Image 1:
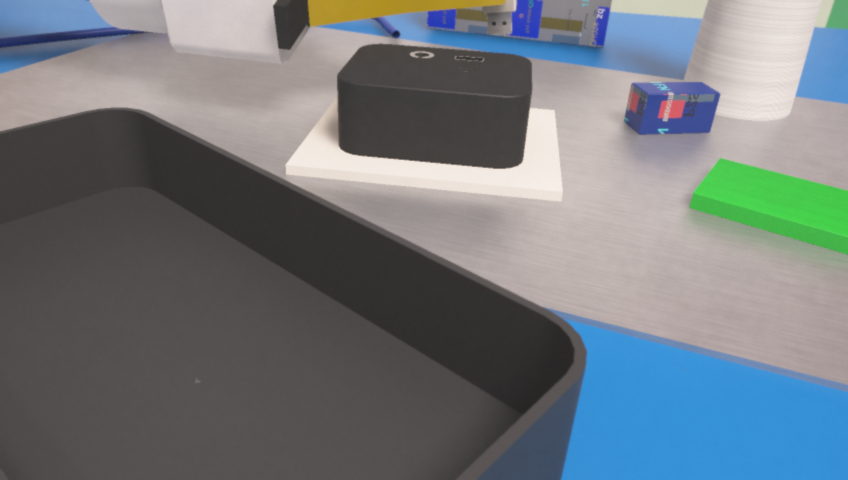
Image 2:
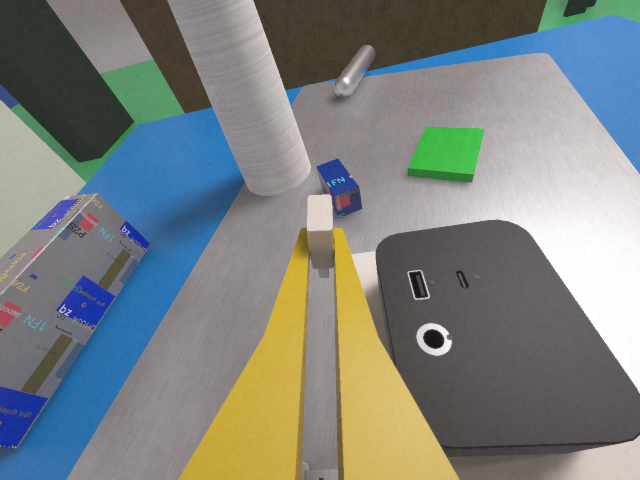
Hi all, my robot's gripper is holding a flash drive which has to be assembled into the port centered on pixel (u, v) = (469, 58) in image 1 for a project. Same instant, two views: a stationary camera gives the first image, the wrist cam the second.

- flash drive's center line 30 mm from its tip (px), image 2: (320, 224)
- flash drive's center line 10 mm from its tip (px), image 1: (499, 13)
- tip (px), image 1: (499, 32)
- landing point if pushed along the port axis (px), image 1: (499, 40)
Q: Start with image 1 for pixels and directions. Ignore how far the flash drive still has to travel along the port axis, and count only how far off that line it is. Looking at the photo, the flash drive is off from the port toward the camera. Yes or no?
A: No
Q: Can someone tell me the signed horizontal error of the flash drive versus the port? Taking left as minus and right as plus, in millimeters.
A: +14 mm
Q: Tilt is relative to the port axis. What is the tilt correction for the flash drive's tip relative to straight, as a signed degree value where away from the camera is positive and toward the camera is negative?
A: -9°
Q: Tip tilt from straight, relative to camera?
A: 9° away from the camera.
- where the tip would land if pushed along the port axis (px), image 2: (325, 271)
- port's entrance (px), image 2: (418, 284)
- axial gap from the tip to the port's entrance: 4 mm
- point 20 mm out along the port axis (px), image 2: (421, 254)
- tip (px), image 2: (323, 266)
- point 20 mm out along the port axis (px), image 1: (472, 14)
